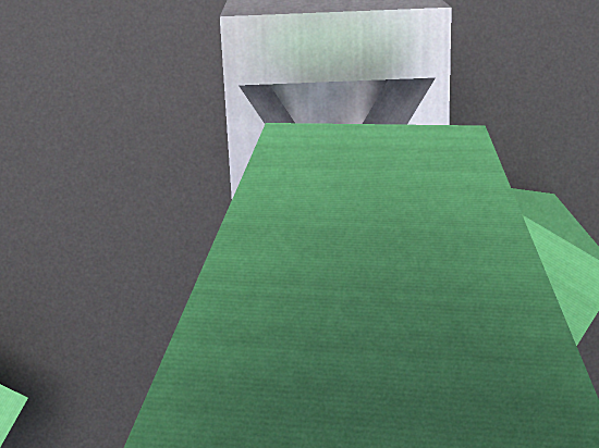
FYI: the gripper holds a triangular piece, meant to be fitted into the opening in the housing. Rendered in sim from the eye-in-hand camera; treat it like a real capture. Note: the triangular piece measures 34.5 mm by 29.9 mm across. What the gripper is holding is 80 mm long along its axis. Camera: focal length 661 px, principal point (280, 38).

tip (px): (373, 181)
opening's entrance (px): (338, 134)
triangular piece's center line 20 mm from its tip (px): (372, 249)
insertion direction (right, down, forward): [0.00, -0.24, 0.97]
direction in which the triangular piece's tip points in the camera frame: [0.14, -0.25, 0.96]
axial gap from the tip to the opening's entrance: 20.3 mm
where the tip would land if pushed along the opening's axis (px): (359, 133)
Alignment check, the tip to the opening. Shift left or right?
left
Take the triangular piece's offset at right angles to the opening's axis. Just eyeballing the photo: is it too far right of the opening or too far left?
It's too far right.
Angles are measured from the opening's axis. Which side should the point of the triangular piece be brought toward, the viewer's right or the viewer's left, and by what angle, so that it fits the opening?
The viewer's left, 8°
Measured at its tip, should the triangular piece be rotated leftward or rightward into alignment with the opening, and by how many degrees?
Leftward, 8°
